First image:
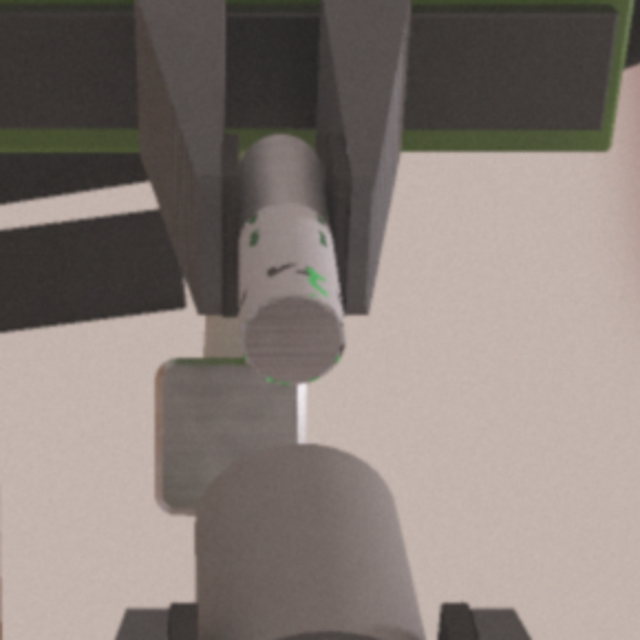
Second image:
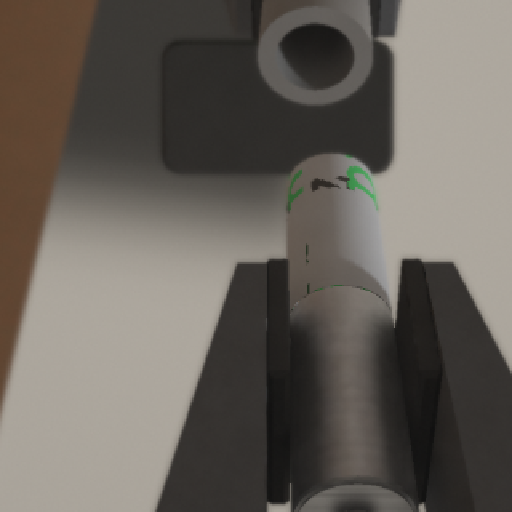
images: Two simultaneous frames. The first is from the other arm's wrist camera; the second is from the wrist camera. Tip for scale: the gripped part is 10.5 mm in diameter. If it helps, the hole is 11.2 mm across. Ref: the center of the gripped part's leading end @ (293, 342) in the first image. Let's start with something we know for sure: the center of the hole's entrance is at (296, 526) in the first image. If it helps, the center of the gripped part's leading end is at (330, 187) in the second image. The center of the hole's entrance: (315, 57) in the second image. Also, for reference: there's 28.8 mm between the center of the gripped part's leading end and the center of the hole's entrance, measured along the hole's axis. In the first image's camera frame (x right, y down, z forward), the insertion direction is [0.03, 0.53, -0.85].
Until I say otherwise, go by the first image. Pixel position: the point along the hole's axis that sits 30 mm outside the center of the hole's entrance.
(272, 337)
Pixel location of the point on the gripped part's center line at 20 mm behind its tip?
(286, 254)
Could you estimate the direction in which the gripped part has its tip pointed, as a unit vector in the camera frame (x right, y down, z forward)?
[-0.01, 0.51, -0.86]
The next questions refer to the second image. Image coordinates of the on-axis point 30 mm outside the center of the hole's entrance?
(313, 192)
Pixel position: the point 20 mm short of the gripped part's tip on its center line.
(339, 308)
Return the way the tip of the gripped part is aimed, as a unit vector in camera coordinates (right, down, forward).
[0.00, -0.55, 0.84]
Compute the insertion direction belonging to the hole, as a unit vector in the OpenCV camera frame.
[0.04, -0.57, 0.82]
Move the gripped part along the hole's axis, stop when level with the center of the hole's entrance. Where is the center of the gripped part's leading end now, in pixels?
(328, 58)
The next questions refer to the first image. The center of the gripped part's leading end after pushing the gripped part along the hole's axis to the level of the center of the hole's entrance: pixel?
(320, 525)
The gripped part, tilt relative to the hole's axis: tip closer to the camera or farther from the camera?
closer
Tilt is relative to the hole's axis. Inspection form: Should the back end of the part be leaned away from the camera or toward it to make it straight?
The back end should be leaned 2° toward the camera.
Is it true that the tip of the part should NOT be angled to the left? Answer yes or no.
yes
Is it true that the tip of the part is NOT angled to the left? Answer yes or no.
no
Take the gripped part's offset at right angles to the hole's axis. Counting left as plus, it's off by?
-1.9 mm
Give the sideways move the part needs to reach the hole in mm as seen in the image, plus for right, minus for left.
-1.9 mm
